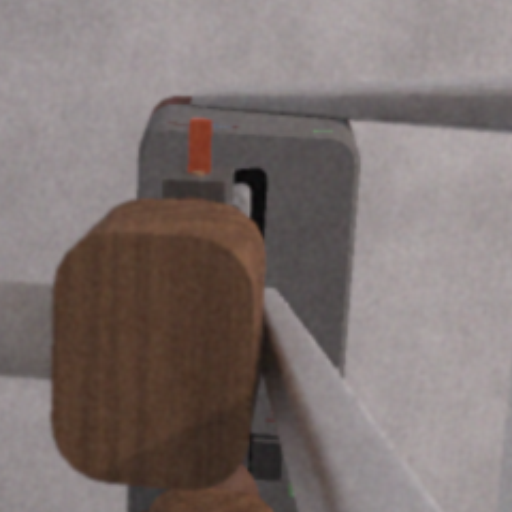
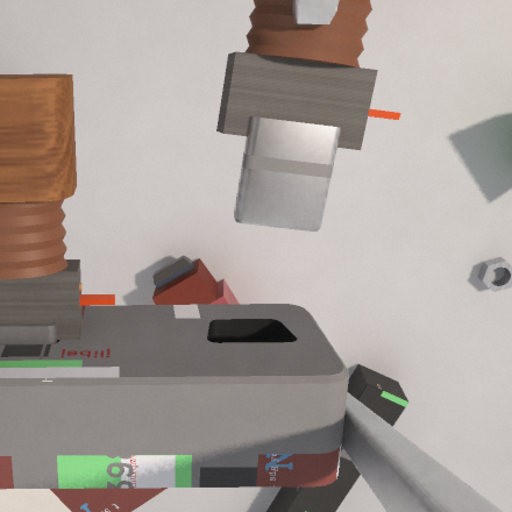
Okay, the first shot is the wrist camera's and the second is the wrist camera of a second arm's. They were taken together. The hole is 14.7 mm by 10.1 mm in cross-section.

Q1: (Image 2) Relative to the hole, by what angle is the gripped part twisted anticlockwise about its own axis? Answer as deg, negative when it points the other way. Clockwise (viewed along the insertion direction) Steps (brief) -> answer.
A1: Across its tip, its midline runs from (233, 218) to (310, 226)
Matched to the hole, that would run from (232, 217) to (310, 227)
So it's rolled about 1° anticlockwise
Answer: 1

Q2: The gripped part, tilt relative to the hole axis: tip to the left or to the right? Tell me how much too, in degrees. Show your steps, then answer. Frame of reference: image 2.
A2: Tip at (271, 222)
20 mm back along its center line: (295, 95)
If it were straight, that would be at (279, 94)
The difference has a component of 15.5 px to the right
At about 6.7 px/mm, that's 15.5 / 6.7 = 2.3 mm
Its rear end leans asin(2.3 / 20) = 7° that way, so its tip points to the left
Answer: 7° left

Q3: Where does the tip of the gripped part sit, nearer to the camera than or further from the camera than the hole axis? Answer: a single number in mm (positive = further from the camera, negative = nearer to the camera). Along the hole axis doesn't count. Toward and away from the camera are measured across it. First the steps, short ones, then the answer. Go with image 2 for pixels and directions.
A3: Image 2: tip at (271, 222), hole at (248, 330)
Image 1: tip at (212, 236), hole at (229, 216)
Let g be the gap along the axis, d the offset away from image 2's camera, and s the offset to the right in image 2
s ≈ 2.8 mm
In image 2 it looks 17.7 mm out along the axis: 0.92 g + 0.39 d - 0.01 s = 17.7
In image 1 it looks -1.9 mm across the axis (right is positive): -0.99 d + 0.17 s = -1.9
Solving: g = 18.3 mm, d = 2.4 mm
Answer: 2.4

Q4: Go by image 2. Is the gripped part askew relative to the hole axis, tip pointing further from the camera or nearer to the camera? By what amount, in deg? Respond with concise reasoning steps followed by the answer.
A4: If it were straight, the gripped part would be seen about 76° from end-on
It's seen about 81° from end-on
Its rear end leans 81 - 76 = 5° further from the camera, so its tip points nearer to the camera
Answer: 5° nearer

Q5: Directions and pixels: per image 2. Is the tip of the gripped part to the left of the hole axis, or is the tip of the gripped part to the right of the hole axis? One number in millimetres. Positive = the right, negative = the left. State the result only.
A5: 2.8

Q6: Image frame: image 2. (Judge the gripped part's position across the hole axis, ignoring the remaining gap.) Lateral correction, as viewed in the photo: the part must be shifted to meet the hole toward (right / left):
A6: Left

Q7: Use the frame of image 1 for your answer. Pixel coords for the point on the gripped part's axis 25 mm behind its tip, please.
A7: (190, 281)

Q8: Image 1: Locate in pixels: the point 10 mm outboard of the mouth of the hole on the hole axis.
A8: (227, 239)

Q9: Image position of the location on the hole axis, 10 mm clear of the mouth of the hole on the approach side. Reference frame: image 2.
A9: (251, 274)

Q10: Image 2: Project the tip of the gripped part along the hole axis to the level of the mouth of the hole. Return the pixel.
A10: (265, 326)

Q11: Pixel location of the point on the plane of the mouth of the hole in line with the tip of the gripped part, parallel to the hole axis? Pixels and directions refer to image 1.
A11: (217, 194)
